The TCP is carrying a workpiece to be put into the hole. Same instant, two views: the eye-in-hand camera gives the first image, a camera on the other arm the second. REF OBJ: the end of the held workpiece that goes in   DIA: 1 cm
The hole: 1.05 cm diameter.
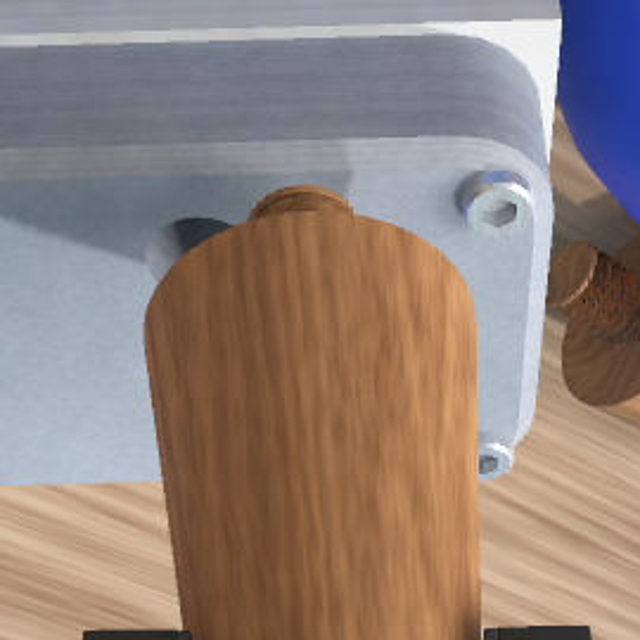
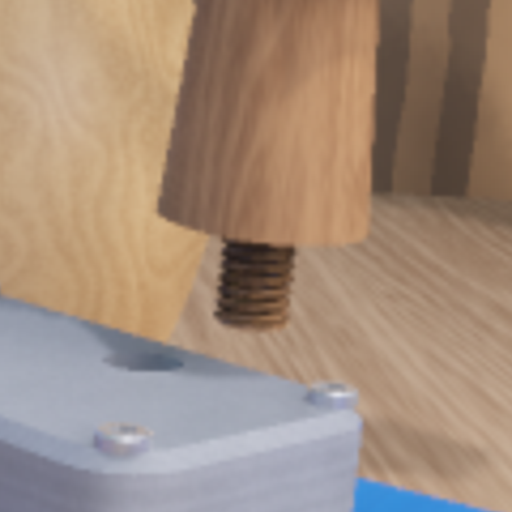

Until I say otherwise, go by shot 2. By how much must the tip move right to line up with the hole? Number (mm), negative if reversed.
-13.7
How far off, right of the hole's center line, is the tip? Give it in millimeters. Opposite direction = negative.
13.7
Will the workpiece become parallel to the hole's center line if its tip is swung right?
Yes
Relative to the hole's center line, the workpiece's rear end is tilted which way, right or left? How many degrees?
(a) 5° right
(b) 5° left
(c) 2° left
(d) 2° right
d
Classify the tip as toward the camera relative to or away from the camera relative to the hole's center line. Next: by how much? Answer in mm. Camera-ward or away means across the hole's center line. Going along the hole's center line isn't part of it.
0.0 mm
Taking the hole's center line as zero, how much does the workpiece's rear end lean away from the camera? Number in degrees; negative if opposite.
-2
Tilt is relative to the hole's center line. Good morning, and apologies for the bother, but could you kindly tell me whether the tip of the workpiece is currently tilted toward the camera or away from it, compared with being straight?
Away
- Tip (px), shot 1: (302, 226)
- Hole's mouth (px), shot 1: (202, 260)
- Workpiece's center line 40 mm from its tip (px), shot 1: (332, 614)
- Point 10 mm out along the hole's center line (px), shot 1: (198, 339)
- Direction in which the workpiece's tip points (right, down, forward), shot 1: [-0.09, -0.83, 0.56]
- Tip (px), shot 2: (250, 322)
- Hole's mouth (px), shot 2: (143, 361)
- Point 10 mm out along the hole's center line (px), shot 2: (147, 284)
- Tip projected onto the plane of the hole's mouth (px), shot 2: (246, 369)
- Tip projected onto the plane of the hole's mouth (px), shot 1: (302, 177)
